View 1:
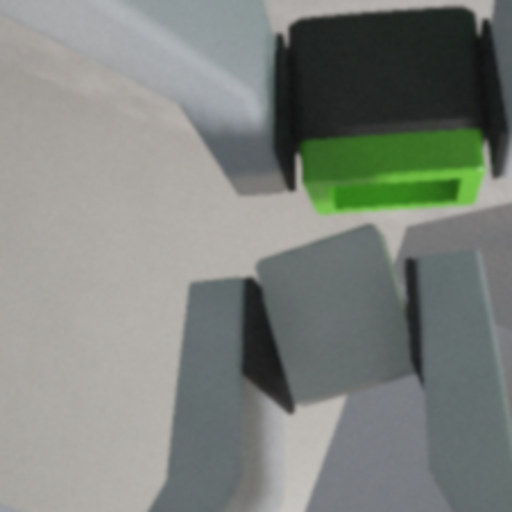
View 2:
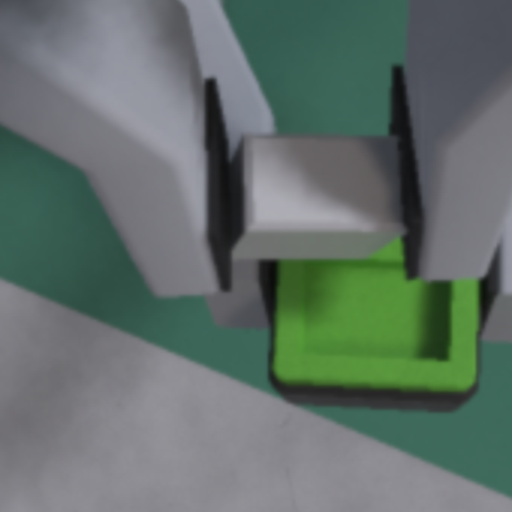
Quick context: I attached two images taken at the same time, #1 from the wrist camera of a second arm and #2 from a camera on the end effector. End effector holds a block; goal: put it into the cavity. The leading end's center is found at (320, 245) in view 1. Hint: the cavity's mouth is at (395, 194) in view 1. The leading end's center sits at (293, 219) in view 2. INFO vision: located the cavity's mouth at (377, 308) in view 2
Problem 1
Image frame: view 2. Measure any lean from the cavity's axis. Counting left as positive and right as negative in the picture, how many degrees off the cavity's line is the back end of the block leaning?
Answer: -13.6°
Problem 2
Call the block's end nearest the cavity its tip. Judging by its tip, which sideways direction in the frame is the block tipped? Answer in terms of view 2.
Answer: Left
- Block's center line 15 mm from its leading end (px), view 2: (315, 194)
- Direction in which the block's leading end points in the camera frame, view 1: [-0.29, -0.94, 0.17]
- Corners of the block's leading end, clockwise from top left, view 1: (259, 258), (369, 222), (377, 232), (275, 265)
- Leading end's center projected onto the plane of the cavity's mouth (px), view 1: (317, 182)
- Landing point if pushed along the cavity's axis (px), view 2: (298, 237)
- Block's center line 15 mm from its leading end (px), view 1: (349, 340)
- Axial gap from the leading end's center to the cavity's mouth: 9.9 mm
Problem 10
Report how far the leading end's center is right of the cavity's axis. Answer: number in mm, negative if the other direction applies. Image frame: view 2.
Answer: -11.0
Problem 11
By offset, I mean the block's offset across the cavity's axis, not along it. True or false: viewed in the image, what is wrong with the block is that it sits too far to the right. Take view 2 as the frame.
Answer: False
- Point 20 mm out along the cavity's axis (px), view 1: (402, 314)
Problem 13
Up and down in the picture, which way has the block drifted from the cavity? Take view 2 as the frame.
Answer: Up
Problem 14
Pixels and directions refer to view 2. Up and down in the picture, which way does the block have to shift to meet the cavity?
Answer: Down
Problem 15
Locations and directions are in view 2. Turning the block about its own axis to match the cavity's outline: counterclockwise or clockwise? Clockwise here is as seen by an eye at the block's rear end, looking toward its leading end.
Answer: Clockwise
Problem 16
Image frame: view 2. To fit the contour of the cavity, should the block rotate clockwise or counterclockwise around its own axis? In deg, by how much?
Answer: 5.1° clockwise
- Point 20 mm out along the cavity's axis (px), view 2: (379, 279)
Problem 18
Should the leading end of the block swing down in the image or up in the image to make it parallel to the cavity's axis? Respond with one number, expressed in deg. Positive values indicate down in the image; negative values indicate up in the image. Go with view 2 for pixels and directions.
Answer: 4.0
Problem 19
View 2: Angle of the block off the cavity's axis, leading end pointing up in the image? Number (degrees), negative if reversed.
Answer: 4.0
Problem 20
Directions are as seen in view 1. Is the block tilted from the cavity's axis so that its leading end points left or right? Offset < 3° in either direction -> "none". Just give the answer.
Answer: Left
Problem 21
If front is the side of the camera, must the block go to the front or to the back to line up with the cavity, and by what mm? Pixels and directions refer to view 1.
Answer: To the back, 9.2 mm.
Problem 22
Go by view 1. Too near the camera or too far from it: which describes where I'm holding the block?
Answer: Too near the camera.
